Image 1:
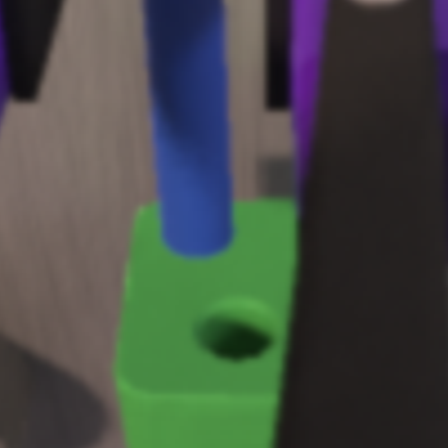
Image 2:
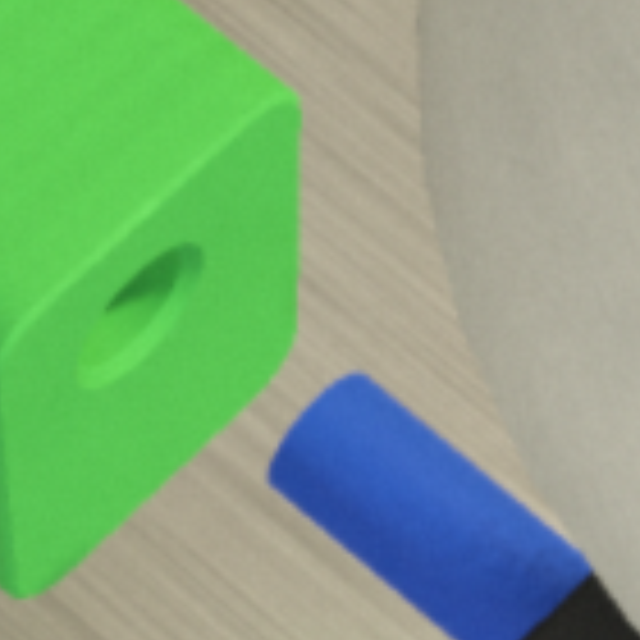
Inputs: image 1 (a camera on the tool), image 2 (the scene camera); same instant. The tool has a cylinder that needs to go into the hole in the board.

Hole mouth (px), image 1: [236, 329]
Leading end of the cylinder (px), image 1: [198, 233]
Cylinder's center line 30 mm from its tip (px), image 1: [186, 64]
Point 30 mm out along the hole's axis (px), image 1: [229, 176]
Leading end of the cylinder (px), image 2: [317, 429]
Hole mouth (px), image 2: [140, 316]
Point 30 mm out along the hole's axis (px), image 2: [481, 602]
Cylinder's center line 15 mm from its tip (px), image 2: [485, 570]
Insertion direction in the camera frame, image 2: [-0.73, -0.58, 0.36]
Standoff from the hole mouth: 11.3 mm
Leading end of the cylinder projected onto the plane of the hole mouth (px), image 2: [195, 327]
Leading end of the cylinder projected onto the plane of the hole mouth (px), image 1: [201, 285]
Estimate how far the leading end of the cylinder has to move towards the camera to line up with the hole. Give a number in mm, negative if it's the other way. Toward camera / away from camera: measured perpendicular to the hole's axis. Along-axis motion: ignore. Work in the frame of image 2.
9.5
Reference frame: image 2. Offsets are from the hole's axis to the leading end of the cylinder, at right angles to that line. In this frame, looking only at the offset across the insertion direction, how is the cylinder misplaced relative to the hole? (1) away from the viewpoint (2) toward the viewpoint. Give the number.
1
